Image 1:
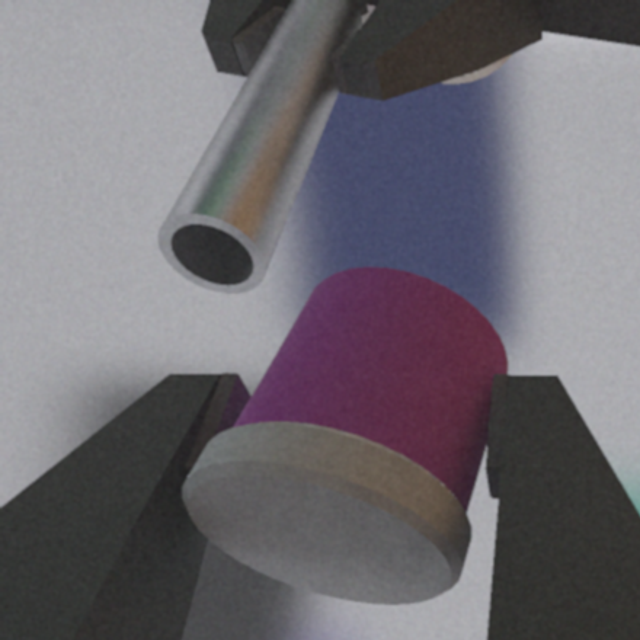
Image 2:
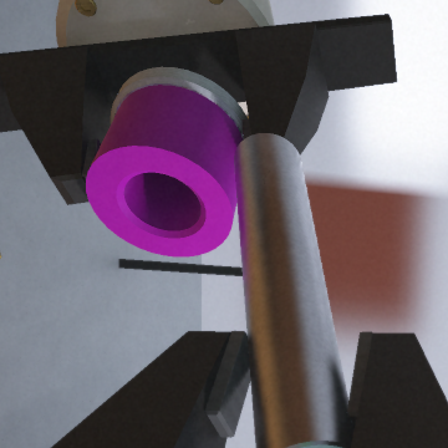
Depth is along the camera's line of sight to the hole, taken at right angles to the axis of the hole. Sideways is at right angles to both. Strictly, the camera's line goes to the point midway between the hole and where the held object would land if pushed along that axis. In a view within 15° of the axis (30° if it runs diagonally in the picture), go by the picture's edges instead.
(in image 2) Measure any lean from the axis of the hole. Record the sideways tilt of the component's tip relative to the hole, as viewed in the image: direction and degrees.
Left, 8°

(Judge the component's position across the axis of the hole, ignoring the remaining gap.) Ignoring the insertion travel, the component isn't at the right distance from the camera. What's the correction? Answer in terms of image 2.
Move it farther from the camera.

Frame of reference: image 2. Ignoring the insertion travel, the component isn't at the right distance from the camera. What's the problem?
It's too close to the camera.

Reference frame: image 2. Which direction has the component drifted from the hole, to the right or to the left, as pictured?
It has drifted to the right.

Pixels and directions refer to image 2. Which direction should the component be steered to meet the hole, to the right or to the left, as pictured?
It should be steered to the left.

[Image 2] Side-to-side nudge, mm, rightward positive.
-19.1 mm
